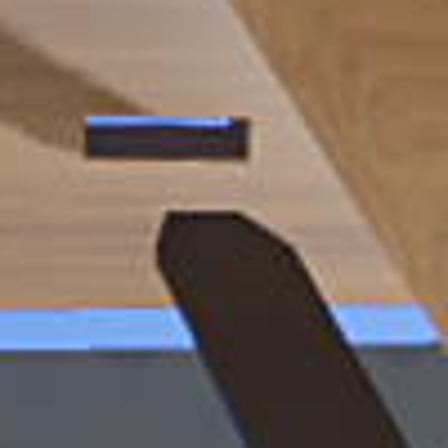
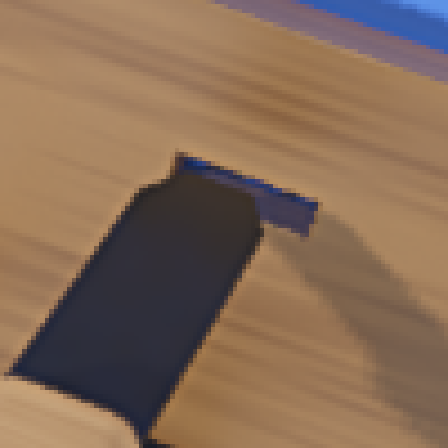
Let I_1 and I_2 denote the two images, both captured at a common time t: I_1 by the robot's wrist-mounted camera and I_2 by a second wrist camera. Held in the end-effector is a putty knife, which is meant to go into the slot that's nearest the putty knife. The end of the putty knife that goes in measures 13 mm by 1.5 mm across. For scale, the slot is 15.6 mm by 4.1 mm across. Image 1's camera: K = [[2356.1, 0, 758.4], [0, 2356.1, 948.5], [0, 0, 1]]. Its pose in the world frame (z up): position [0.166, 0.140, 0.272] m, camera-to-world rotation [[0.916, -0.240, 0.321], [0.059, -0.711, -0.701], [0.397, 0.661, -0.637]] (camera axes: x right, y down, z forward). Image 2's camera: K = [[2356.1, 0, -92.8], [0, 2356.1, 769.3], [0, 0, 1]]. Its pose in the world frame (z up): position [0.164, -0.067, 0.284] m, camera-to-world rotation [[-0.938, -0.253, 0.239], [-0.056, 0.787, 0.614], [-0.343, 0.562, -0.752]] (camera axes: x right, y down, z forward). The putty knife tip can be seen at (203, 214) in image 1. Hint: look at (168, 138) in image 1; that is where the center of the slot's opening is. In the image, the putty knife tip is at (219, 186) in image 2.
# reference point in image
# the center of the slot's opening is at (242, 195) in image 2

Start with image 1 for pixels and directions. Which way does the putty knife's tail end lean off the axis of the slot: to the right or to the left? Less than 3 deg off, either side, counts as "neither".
neither

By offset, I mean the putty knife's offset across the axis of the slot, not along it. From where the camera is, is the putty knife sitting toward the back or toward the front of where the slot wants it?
back
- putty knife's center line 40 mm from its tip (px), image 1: (321, 434)
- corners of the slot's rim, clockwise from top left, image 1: (85, 116), (250, 119), (247, 160), (84, 158)
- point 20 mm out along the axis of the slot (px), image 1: (220, 237)
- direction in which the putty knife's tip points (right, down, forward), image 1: [-0.40, -0.66, 0.64]
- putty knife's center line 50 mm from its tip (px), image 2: (74, 410)
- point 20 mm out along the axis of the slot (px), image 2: (193, 273)
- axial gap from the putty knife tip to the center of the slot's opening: 8 mm
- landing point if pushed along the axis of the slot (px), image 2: (238, 157)
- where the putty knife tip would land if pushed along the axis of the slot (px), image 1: (183, 176)

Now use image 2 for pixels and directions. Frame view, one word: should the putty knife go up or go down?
down

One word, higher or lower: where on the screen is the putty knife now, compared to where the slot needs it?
higher
